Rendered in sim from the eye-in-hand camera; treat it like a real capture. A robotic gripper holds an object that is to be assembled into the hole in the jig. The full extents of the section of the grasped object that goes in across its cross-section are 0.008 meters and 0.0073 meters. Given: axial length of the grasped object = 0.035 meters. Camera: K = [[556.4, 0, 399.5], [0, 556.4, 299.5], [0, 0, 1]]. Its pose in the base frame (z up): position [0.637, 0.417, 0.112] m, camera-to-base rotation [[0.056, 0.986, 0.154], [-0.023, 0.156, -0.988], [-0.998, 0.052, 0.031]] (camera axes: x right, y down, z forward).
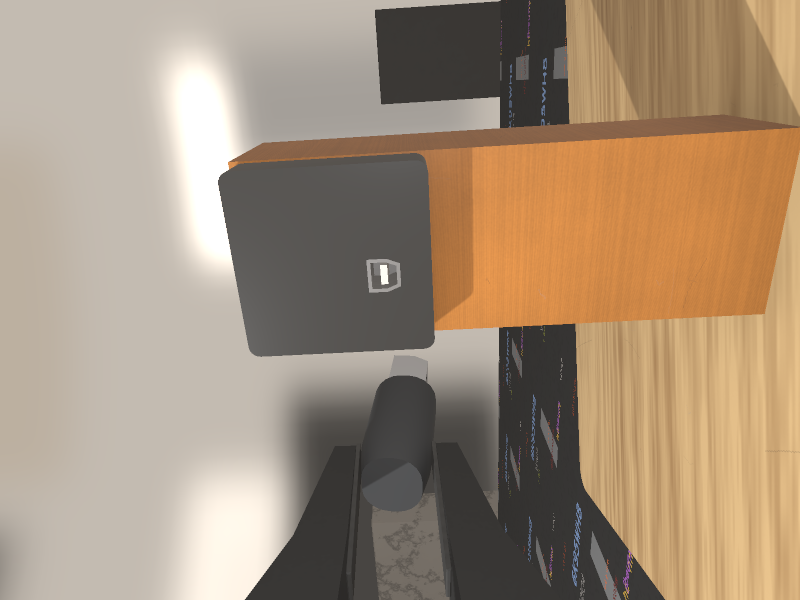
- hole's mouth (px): (384, 275)
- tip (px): (411, 371)
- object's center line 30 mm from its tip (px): (395, 463)
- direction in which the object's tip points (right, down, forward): [0.11, -0.41, 0.91]
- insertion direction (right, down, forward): [0.01, -0.39, 0.92]
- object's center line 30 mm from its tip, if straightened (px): (413, 461)
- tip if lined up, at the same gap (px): (375, 365)
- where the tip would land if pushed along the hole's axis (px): (409, 279)
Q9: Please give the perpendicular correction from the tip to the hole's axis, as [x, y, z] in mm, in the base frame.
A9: [-1.8, 0.5, 7.8]
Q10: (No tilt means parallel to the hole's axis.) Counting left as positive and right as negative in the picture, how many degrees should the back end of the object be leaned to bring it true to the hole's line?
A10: -6°
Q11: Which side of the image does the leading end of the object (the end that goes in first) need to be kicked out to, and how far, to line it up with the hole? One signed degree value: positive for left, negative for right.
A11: 6°
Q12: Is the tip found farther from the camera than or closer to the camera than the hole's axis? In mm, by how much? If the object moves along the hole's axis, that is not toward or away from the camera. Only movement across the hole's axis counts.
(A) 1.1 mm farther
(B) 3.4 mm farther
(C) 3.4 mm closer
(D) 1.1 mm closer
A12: A
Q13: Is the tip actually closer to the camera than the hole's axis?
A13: no
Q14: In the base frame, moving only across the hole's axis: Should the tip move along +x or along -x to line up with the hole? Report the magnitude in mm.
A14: -x, 1.8 mm
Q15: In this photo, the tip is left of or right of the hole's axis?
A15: right
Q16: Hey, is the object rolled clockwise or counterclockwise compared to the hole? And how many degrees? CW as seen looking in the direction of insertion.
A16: clockwise, 2 degrees
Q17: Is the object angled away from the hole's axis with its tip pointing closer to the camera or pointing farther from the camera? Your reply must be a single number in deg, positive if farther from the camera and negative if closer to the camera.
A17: -1
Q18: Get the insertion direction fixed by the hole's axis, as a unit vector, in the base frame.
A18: [-0.24, -0.97, 0.00]
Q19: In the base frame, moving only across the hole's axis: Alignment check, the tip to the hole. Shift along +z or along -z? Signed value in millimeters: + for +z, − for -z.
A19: 7.8
